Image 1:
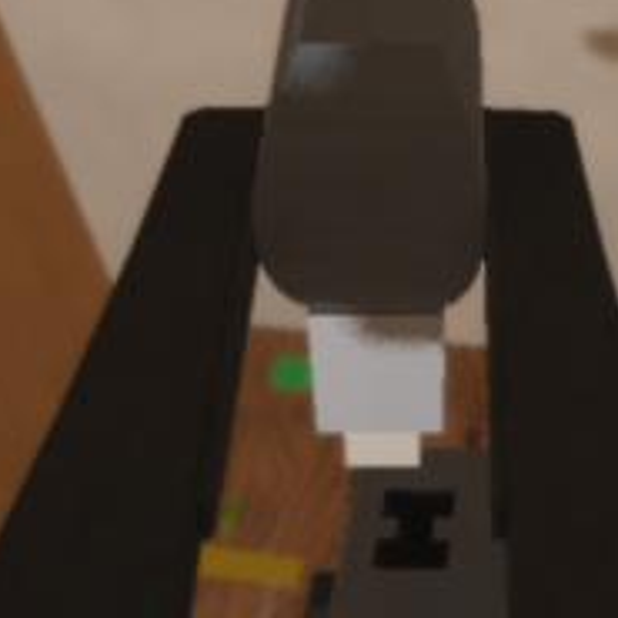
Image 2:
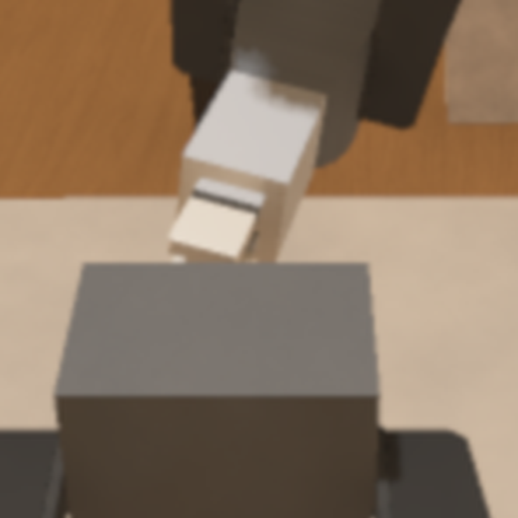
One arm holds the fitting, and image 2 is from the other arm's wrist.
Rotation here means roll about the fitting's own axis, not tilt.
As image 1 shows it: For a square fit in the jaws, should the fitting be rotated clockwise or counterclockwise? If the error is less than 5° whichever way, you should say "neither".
neither

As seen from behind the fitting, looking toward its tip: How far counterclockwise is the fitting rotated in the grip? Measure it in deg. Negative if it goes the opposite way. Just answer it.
0
